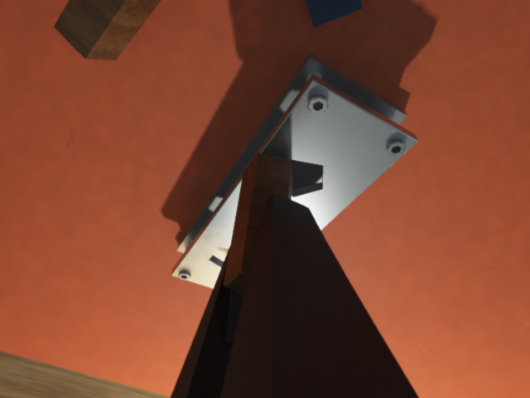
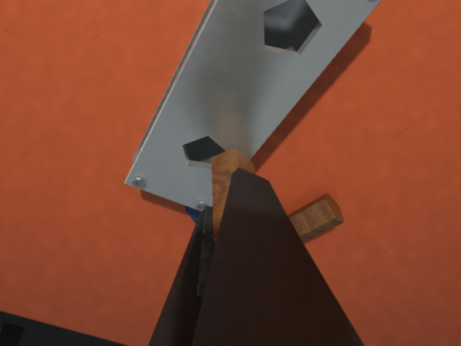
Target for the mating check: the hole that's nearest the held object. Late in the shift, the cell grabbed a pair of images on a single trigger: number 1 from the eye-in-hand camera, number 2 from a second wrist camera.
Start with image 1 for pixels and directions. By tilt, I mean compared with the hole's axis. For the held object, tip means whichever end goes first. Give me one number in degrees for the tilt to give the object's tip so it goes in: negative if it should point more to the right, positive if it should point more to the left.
+4°

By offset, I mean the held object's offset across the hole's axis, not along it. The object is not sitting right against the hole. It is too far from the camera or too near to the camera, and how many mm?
Too near to the camera, by 6 mm.

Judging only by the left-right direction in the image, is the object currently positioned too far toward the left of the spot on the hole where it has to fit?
Yes

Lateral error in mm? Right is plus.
-11 mm

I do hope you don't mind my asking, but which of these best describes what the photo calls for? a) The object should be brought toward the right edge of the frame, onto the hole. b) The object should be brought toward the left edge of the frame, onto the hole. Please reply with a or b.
a

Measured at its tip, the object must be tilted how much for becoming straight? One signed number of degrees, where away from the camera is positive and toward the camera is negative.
+5°

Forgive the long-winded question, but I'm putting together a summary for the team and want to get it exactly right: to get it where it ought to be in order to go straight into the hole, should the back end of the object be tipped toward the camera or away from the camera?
Toward

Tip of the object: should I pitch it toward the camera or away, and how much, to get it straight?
Away, 5°
